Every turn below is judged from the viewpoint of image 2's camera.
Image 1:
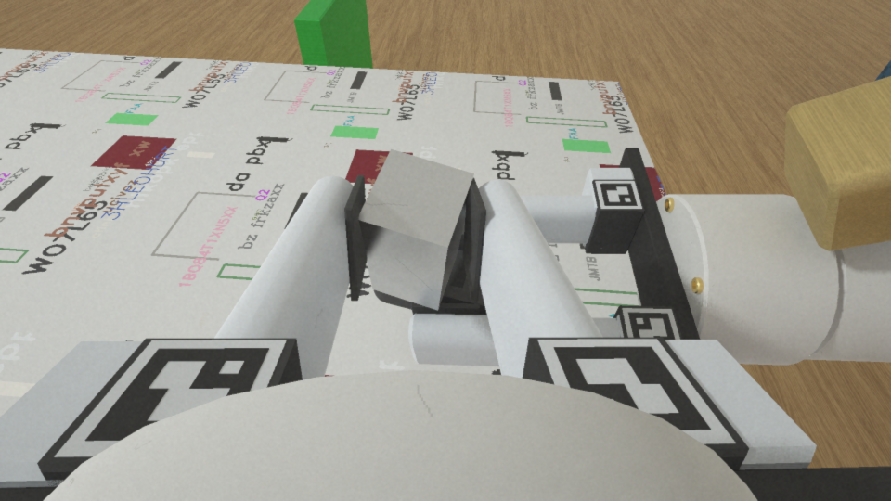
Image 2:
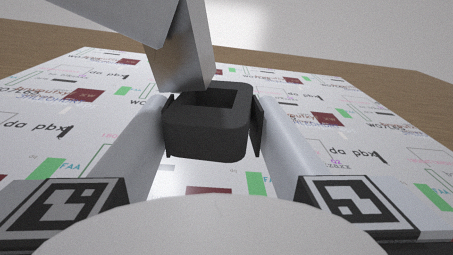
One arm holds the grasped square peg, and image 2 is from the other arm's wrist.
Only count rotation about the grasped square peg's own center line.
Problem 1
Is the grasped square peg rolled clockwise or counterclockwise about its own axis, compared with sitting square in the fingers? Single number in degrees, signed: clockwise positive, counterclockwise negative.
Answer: 19

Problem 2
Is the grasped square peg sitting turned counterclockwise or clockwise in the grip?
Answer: clockwise
